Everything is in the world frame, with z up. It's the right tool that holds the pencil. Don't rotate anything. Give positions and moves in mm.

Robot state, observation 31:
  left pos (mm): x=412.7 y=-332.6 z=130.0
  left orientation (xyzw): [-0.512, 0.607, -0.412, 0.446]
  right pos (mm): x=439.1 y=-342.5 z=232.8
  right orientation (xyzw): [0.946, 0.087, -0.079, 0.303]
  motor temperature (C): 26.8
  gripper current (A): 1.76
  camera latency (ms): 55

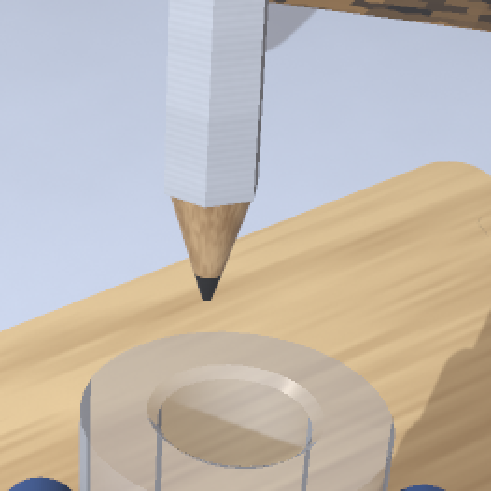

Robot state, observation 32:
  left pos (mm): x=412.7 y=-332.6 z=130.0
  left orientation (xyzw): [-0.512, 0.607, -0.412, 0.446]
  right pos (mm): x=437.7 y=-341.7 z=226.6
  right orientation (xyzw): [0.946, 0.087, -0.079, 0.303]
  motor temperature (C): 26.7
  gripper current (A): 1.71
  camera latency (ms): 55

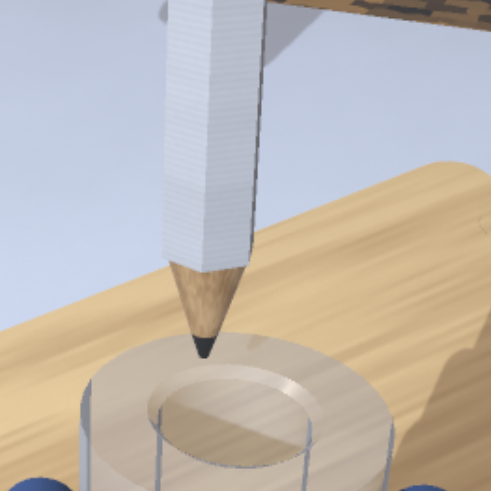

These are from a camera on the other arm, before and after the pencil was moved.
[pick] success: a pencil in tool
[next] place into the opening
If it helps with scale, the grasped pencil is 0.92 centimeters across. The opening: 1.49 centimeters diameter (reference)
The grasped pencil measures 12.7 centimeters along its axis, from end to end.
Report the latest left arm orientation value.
[-0.512, 0.607, -0.412, 0.446]
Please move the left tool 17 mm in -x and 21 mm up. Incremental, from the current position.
x=-17.0 y=0.0 z=21.0
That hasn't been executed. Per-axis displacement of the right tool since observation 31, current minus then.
x=-1.4 y=0.8 z=-6.2
